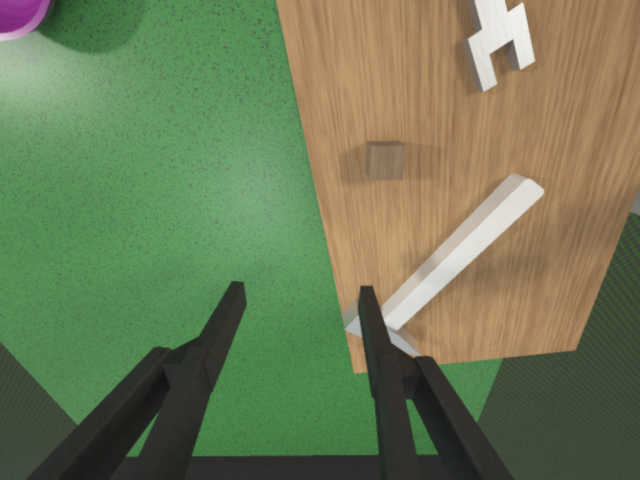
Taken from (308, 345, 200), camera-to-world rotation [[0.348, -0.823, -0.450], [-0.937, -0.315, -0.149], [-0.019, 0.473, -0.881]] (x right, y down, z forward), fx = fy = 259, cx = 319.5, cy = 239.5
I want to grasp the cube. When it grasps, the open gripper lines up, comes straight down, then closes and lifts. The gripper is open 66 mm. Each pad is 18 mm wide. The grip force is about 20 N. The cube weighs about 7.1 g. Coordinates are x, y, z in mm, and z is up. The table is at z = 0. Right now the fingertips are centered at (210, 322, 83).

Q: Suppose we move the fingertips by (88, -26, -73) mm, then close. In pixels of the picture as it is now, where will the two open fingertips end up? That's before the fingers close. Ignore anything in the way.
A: (338, 142) and (434, 145)

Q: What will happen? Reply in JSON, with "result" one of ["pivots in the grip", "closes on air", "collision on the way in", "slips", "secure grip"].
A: {"result": "secure grip"}

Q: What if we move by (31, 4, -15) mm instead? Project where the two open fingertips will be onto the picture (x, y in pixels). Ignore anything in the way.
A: (257, 236) and (371, 240)

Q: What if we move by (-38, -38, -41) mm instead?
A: (295, 307) and (377, 310)
